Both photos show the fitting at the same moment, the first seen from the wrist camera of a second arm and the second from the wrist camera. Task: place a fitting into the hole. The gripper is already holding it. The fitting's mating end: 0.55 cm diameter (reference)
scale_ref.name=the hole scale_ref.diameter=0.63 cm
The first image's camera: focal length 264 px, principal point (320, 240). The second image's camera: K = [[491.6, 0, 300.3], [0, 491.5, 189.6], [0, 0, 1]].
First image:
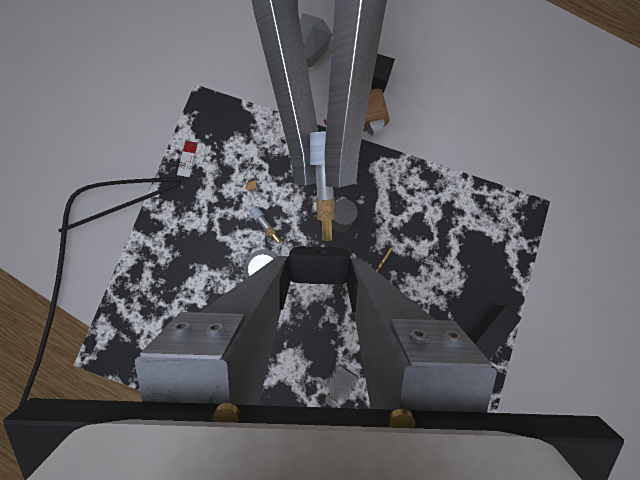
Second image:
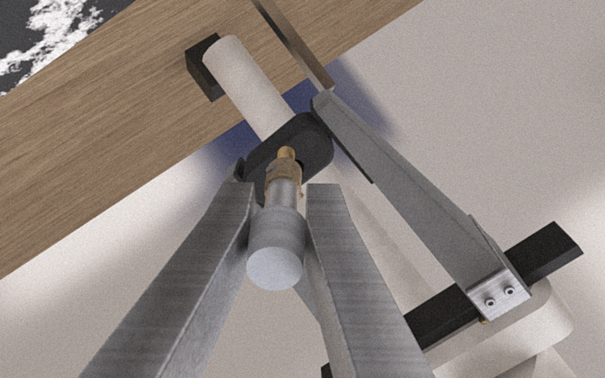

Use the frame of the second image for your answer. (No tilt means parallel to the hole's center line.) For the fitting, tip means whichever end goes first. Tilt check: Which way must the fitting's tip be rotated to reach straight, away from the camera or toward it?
The tip must be rotated 4° away from the camera.

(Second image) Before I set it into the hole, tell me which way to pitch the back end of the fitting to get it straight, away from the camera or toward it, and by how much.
Toward the camera by 4°

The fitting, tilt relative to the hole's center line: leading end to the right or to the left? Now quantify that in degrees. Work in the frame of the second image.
3° right

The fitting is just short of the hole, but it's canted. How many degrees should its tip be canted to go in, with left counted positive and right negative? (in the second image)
+3°

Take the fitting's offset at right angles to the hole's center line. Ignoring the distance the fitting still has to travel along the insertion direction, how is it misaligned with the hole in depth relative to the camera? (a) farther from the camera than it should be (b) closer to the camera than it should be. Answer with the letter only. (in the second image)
b
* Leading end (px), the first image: (327, 239)
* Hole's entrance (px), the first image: (323, 251)
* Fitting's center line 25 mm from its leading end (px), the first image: (325, 195)
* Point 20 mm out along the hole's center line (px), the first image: (324, 216)
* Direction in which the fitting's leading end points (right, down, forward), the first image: [0.06, 0.94, 0.33]
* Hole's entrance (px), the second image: (295, 167)
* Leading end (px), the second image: (286, 153)
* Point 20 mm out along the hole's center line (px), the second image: (296, 195)
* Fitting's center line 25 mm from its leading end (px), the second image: (282, 194)
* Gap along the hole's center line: 5 mm
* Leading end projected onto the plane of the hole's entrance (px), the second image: (286, 147)
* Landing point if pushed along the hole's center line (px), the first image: (327, 247)

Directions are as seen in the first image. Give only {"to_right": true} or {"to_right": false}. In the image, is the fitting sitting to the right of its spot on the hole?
{"to_right": true}

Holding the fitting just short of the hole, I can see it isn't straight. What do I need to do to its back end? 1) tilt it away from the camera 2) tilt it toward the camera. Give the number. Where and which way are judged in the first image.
1

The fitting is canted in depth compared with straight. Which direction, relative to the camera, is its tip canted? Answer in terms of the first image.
Away from the camera
